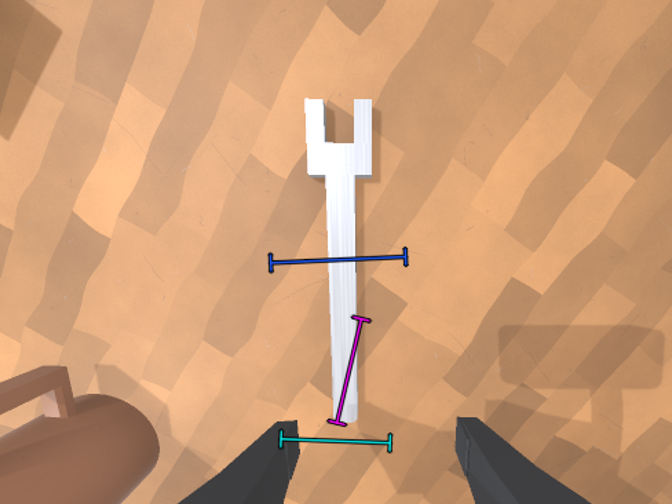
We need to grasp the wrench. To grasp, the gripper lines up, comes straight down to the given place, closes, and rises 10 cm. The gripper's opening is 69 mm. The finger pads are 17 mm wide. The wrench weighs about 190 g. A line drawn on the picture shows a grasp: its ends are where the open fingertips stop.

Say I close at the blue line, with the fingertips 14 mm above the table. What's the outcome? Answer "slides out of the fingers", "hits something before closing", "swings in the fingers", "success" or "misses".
misses
